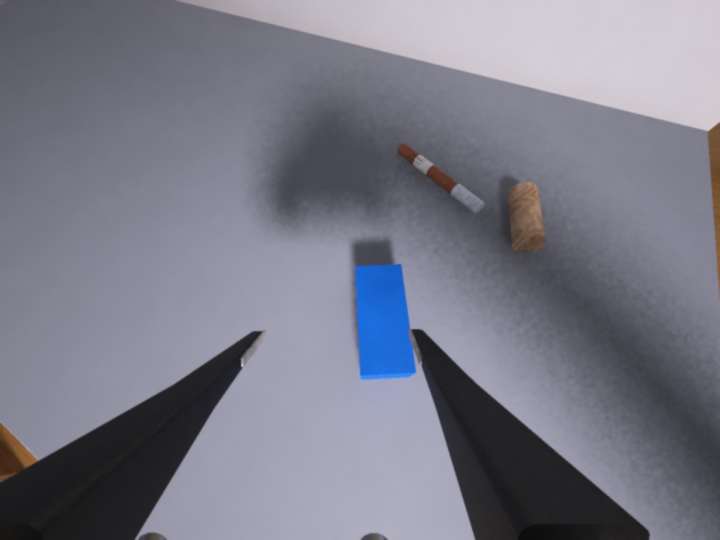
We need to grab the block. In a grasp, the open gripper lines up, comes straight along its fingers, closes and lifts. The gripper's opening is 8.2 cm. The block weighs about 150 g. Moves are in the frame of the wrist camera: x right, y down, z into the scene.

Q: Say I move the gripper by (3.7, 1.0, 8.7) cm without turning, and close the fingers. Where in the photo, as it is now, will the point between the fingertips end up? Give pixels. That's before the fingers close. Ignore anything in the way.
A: (386, 321)

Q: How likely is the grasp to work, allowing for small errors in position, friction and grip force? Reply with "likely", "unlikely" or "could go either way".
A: likely
